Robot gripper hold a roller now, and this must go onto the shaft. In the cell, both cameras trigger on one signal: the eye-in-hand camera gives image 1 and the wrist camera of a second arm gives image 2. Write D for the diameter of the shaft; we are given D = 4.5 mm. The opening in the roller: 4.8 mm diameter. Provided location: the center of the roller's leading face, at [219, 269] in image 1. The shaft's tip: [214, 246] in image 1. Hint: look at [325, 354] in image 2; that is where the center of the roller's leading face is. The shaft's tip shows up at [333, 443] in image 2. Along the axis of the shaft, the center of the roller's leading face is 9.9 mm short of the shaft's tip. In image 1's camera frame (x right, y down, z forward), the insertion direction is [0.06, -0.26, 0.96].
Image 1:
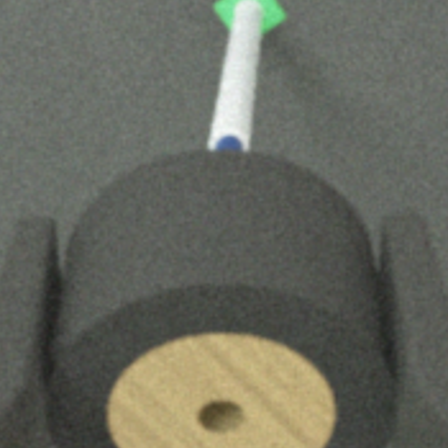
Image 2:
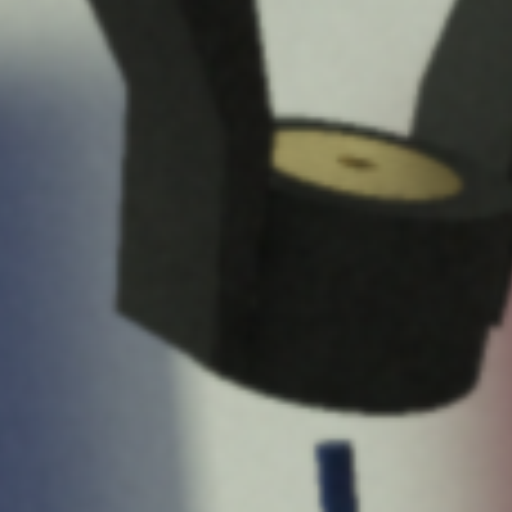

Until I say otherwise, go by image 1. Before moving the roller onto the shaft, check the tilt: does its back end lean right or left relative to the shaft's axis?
right
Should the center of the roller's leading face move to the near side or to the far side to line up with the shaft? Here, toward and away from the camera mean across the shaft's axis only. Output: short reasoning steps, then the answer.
Image 1: leading end at [219, 269], shaft at [214, 246]
Image 2: leading end at [325, 354], shaft at [333, 443]
Let g be the gap along the axis, d the offset away from image 1's camera, and s the offset to the right in image 1
s ≈ 1.0 mm
In image 1 it looks 2.5 mm out along the axis: 0.38 g + 0.92 d - 0.01 s = 2.5
In image 2 it looks 10.1 mm out along the axis: 0.98 g - 0.18 d + 0.12 s = 10.1
Solving: g = 9.9 mm, d = -1.4 mm
Final answer: far side
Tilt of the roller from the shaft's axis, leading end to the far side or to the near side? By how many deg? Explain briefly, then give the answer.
If it were straight, the roller would be seen about 24° from end-on
It's seen about 42° from end-on
Its back end leans 42 - 24 = 18° to the far side, so its leading end points to the near side
Final answer: near side, 18°
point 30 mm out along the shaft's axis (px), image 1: [196, 362]
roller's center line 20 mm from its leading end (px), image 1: [221, 402]
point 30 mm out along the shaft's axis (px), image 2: [307, 172]
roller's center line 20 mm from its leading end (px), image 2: [355, 180]
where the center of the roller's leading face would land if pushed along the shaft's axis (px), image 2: [334, 440]
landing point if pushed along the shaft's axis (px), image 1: [223, 236]
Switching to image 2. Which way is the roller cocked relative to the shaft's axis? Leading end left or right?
left
